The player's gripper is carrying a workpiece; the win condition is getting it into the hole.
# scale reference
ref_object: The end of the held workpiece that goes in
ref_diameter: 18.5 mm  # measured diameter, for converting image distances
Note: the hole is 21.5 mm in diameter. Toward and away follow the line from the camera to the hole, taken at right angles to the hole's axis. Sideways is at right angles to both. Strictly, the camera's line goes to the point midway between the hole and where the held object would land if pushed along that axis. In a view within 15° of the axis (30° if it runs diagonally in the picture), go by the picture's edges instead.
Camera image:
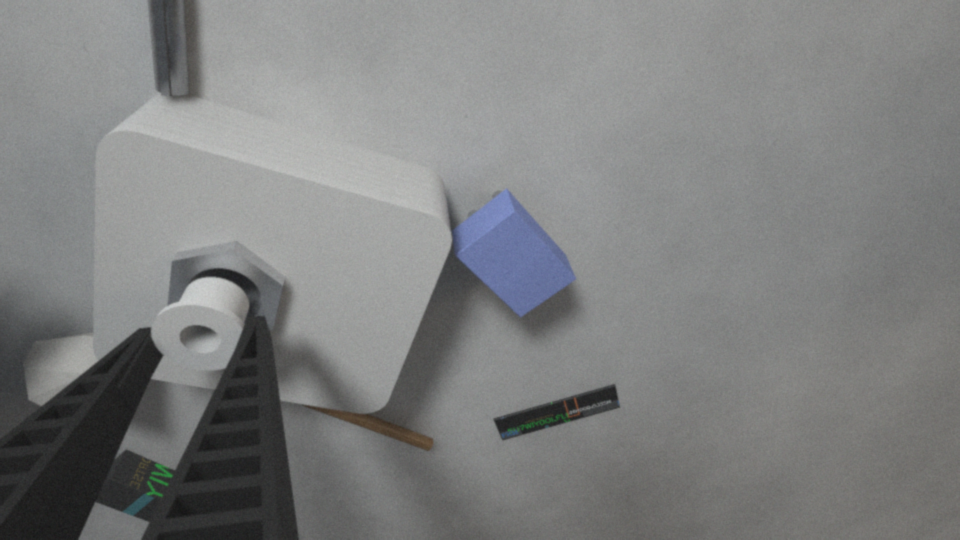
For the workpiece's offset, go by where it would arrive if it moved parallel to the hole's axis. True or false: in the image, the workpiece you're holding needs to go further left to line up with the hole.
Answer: False
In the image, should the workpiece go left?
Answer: No
